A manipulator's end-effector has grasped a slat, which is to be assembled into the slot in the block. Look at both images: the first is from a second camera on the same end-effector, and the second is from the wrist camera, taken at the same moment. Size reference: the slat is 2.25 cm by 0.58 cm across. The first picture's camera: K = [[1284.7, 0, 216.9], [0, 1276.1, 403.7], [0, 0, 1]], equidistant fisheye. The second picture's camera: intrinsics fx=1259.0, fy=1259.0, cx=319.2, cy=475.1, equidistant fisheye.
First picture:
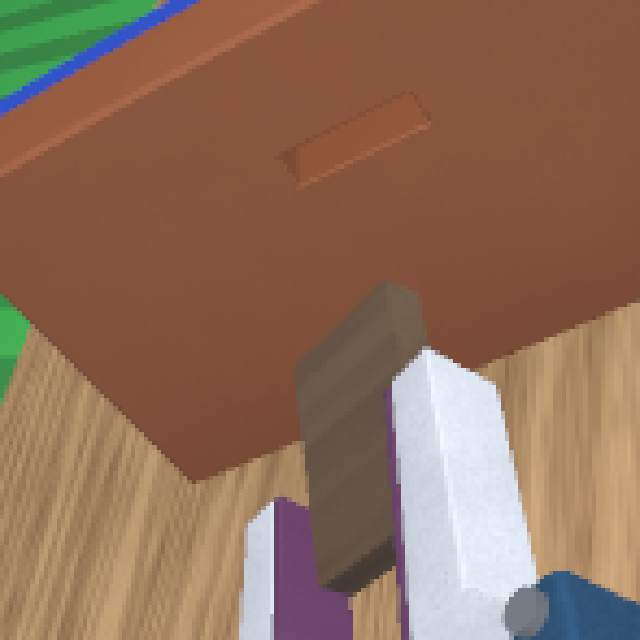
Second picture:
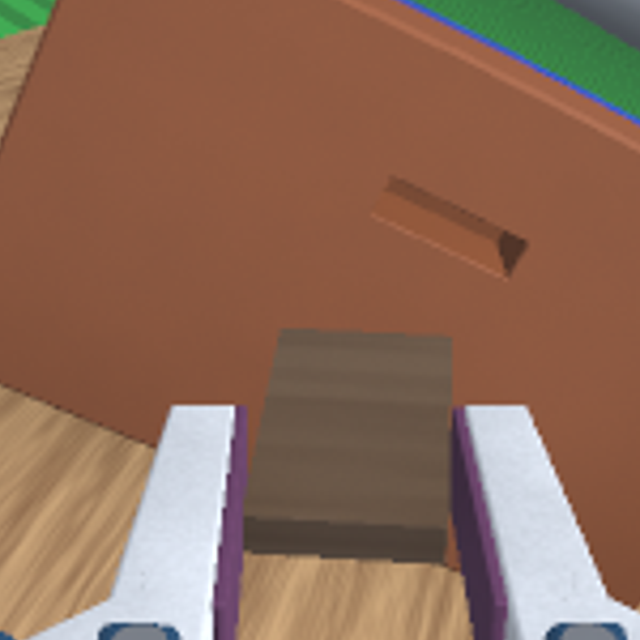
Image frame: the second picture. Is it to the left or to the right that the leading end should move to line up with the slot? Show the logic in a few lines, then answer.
Leading end at (365, 349), slot at (450, 228)
Gap along the axis ≈ 26.6 mm
Pushed straight in, it lands at (362, 272)
Its miss has a component of 93.3 px to the left
Scale that way ≈ 6.67 px/mm
Offset = 93.3 / 6.67 = 14.0 mm
Answer: Right

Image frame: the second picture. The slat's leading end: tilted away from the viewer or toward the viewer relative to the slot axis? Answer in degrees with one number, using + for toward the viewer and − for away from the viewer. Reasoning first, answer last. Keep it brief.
If it were straight, the slat would be seen about 26° from end-on
It's seen about 34° from end-on
Its back end leans 34 - 26 = 8° away from the viewer, so its leading end points toward the viewer
Answer: 8

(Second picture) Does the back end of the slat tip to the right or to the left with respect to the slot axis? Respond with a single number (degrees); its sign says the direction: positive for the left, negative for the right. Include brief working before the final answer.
Leading end at (365, 349)
30 mm back along its center line: (349, 497)
If it were straight, that would be at (370, 467)
The difference has a component of 26.2 px to the left
At about 8.89 px/mm, that's 26.2 / 8.89 = 2.9 mm
Its back end leans asin(2.9 / 30) = 6° that way, so its leading end points to the right
Answer: 6

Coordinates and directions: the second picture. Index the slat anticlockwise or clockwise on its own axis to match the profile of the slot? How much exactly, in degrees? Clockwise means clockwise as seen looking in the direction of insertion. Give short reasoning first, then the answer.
Across its leading end, its midline runs from (281, 345) to (450, 354)
Matched to the slot, that would run from (288, 315) to (440, 383)
So it's rolled about 25° anticlockwise
Answer: Clockwise, 25°

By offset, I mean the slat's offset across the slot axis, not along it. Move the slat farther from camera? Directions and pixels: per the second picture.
No

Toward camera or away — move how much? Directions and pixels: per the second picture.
5.3 mm toward the camera.

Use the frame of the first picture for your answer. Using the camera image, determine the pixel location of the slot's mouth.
(353, 140)

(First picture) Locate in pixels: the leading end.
(353, 329)

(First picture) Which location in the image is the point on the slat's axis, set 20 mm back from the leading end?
(371, 444)

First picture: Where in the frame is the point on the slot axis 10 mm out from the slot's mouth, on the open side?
(358, 178)

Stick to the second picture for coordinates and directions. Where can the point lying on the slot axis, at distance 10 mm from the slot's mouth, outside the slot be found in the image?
(456, 253)

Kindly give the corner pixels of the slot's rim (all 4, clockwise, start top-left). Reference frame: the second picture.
(391, 177), (528, 243), (507, 278), (371, 214)

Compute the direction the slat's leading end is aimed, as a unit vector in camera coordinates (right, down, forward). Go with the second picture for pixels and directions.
[0.09, -0.64, 0.77]

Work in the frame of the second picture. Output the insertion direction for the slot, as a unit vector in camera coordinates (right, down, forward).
[0.01, -0.52, 0.85]

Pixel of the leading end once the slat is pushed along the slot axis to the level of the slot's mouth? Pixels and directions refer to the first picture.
(344, 217)
